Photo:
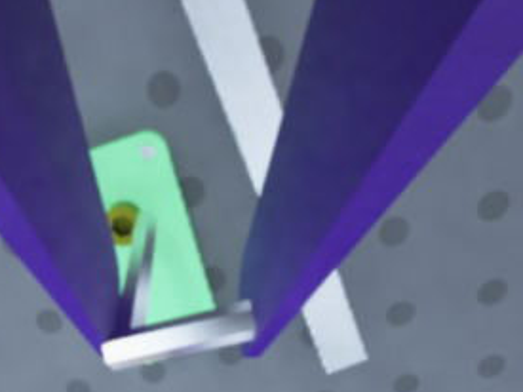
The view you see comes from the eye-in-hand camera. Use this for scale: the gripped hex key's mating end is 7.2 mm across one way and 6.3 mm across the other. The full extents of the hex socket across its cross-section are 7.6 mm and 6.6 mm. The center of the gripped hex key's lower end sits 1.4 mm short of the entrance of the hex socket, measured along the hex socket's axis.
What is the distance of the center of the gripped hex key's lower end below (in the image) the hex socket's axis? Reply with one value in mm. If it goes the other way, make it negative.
-2

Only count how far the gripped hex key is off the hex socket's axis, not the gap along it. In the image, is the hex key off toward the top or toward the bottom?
Top

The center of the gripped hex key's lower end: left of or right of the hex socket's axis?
Right

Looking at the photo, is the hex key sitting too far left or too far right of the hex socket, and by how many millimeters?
Too far right, 8 mm

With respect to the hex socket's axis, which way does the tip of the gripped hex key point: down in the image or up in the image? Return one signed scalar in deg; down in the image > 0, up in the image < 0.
-6
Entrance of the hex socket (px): [122, 226]
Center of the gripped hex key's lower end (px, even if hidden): [147, 220]
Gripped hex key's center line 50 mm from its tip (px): [134, 296]
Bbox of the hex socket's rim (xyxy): [111, 215, 133, 237]
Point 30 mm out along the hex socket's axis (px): [111, 255]
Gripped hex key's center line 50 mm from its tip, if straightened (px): [135, 274]
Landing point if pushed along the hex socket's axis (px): [147, 219]
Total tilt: 6°
